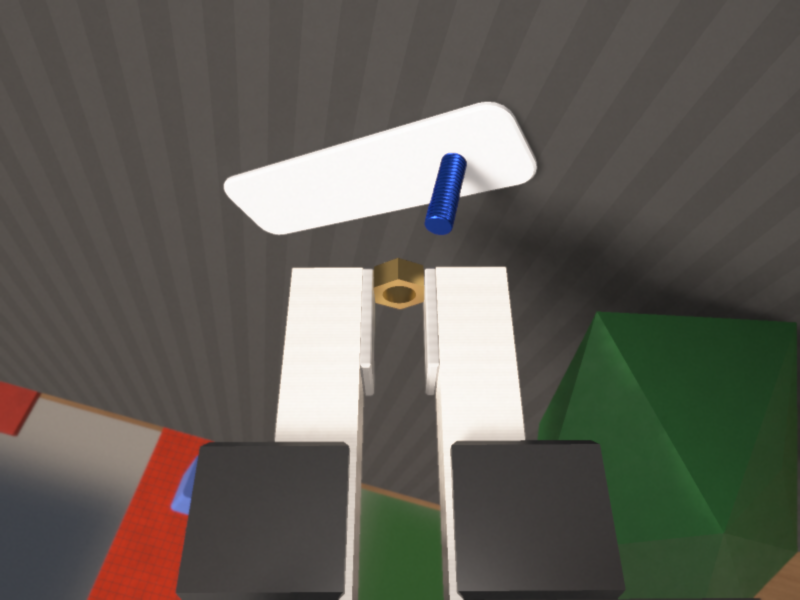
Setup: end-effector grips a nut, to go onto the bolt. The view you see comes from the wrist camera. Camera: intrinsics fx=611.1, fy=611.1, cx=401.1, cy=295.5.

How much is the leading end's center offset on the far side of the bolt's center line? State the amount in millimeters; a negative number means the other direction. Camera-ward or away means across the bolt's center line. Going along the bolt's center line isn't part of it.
+2.5

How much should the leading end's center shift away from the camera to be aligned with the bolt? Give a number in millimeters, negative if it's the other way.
-2.5

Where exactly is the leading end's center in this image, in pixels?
(399,272)

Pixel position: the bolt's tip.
(438,226)

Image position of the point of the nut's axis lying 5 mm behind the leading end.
(399,294)

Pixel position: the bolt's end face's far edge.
(435,234)

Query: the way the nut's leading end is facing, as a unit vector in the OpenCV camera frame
[-0.01, -0.86, 0.52]

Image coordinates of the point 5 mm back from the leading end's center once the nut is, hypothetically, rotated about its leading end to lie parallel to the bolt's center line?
(393,293)

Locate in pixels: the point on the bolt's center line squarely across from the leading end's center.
(426,272)

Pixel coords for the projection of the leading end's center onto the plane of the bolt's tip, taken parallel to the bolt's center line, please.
(411,227)
